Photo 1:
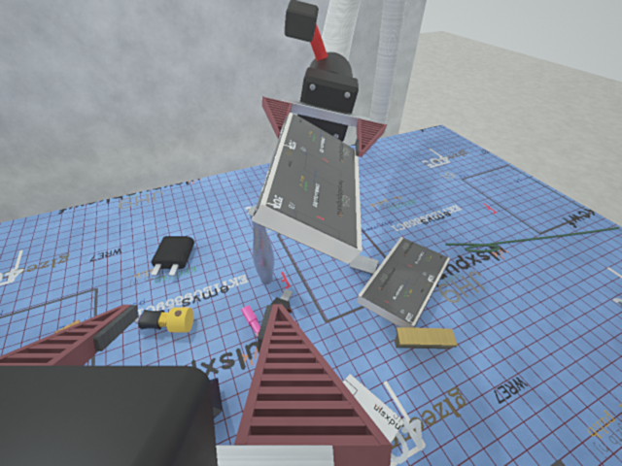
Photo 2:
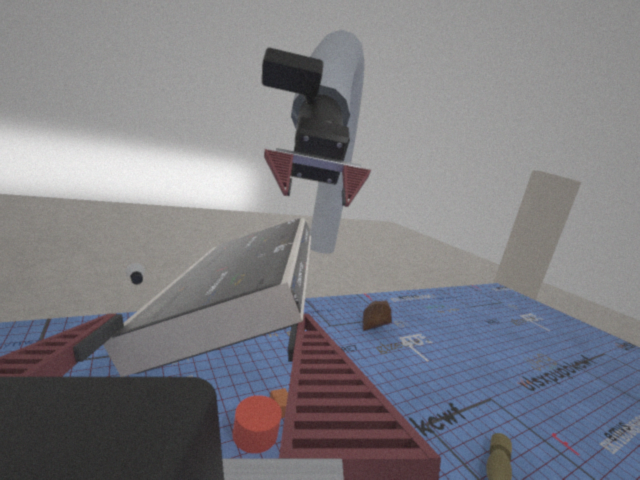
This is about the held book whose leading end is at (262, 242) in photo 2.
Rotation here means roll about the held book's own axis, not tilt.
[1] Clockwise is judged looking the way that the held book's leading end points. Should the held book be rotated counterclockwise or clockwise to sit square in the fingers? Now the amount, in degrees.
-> 19° clockwise

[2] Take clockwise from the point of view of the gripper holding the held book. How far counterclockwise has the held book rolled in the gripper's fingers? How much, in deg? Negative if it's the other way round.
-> 19

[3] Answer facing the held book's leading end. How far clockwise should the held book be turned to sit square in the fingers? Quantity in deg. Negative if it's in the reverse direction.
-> -19

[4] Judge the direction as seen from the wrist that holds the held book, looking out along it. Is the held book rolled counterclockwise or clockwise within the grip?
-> counterclockwise
